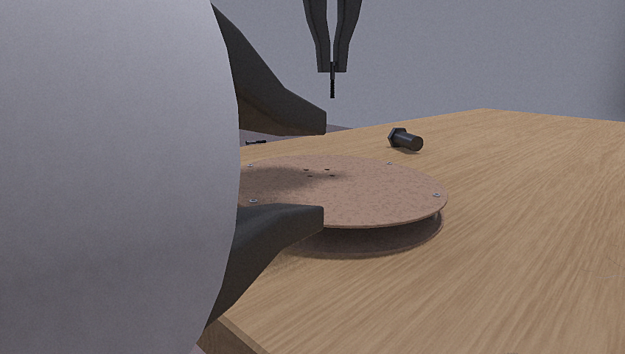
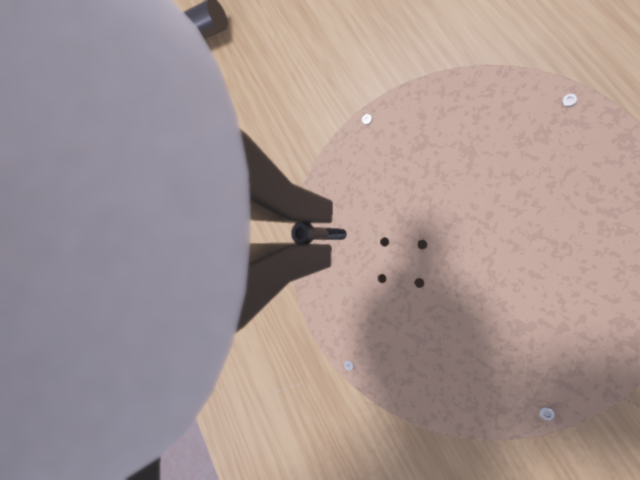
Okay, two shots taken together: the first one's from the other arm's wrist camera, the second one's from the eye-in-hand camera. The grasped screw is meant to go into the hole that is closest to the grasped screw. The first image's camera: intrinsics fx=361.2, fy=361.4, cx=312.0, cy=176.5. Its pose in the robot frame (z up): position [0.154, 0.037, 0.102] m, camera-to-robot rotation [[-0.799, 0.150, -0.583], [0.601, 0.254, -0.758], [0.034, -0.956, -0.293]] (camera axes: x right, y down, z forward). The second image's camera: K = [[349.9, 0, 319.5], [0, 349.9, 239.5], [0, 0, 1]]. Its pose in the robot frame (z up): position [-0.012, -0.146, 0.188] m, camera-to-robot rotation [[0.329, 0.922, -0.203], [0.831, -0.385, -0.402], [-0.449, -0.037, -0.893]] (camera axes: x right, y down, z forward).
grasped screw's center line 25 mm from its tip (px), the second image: [305, 233]
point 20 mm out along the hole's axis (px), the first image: [328, 146]
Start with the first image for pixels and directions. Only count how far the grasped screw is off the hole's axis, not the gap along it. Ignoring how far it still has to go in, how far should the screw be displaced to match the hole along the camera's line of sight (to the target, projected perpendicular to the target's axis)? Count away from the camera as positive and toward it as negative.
+2 mm
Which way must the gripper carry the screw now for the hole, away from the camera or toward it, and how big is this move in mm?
Away from the camera, 2 mm.
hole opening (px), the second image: [384, 241]
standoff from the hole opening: 60 mm
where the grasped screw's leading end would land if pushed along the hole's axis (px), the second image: [389, 240]
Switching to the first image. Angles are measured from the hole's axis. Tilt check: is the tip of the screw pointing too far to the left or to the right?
right
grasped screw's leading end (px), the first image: [332, 98]
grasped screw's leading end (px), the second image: [341, 234]
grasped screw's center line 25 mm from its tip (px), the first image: [332, 65]
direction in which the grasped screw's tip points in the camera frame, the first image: [0.01, 0.96, 0.29]
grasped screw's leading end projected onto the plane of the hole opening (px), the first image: [328, 170]
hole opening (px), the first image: [327, 169]
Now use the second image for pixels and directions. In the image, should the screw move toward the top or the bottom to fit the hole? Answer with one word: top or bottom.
bottom
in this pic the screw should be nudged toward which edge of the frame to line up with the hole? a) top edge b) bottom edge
b
